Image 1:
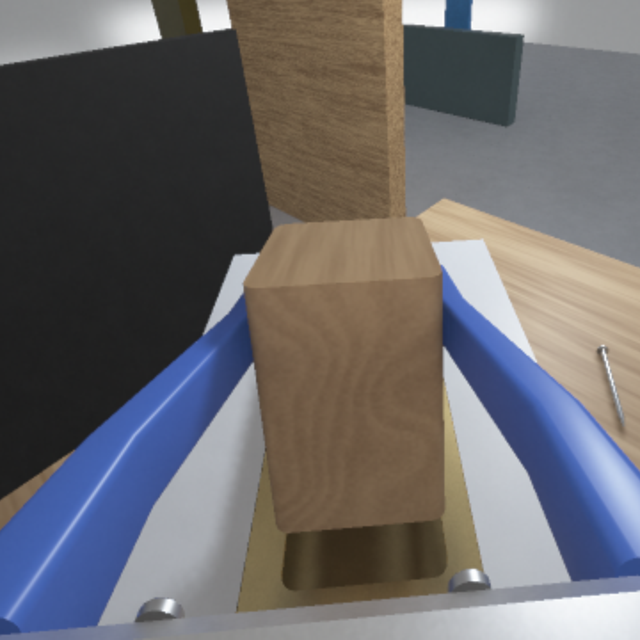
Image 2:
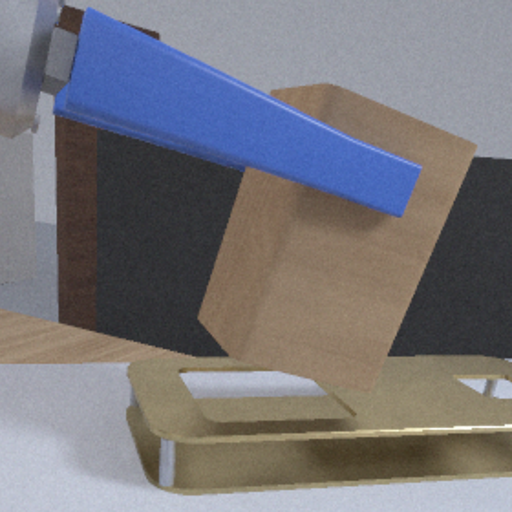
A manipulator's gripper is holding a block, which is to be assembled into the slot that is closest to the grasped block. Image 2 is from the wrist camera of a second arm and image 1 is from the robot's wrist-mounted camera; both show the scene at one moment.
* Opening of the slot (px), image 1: [363, 493]
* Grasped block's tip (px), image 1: [361, 456]
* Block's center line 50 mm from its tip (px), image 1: [352, 337]
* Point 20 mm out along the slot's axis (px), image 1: [360, 462]
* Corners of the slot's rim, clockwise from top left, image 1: [297, 430], [426, 420], [450, 576], [278, 592]
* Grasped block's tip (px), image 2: [279, 353]
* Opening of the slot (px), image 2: [261, 390]
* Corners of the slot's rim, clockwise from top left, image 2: [175, 367], [303, 366], [361, 417], [208, 422]
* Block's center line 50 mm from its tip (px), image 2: [329, 219]
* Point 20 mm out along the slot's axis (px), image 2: [267, 339]
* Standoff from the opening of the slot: 15 mm
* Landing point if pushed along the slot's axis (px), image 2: [275, 390]
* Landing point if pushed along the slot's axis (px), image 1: [363, 479]
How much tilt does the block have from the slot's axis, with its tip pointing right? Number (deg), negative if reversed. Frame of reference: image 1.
-1.5
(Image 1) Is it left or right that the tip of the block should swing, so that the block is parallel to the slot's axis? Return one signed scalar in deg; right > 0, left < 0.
1.5
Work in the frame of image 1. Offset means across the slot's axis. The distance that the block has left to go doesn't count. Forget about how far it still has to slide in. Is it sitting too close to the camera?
No
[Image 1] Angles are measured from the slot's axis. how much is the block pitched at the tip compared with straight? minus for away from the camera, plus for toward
+14.1°
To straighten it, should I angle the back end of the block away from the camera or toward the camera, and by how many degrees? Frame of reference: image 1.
Toward the camera, 14.1 degrees
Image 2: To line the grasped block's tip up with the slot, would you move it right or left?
Left
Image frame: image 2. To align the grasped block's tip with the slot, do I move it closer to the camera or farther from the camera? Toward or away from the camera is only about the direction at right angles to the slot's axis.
Closer
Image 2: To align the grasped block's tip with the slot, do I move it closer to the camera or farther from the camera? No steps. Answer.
Closer
